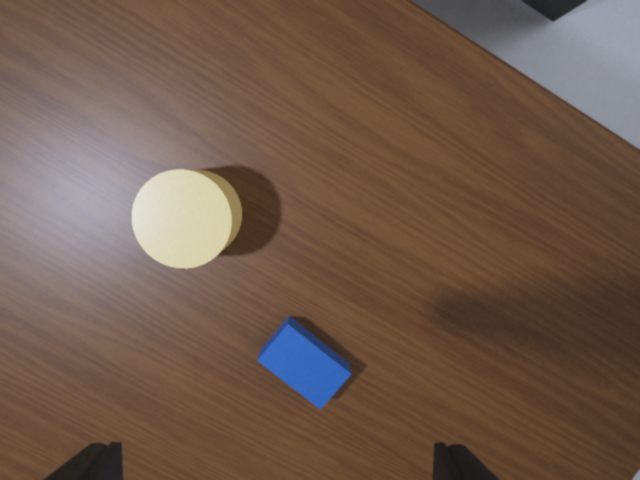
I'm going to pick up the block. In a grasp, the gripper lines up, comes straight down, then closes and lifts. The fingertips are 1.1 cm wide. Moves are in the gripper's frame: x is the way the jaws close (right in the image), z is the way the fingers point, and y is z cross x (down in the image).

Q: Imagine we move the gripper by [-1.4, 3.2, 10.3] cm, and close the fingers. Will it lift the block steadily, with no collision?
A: No.
